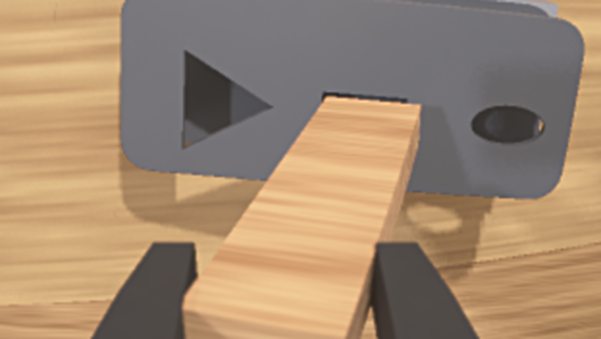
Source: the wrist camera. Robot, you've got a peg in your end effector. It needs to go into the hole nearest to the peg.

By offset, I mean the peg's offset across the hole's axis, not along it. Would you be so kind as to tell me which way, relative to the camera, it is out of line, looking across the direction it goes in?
Toward the camera
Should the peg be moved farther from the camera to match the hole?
Yes
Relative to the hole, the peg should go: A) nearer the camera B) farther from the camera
B
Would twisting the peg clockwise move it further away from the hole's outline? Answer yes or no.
No
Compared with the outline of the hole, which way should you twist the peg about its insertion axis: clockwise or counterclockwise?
Twist it clockwise.
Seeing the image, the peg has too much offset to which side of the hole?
The right
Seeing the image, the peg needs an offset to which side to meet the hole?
The left
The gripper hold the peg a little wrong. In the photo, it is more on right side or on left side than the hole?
Right side
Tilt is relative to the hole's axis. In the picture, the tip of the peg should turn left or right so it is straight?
left
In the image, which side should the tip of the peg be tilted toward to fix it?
Left
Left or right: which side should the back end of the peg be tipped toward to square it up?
Right
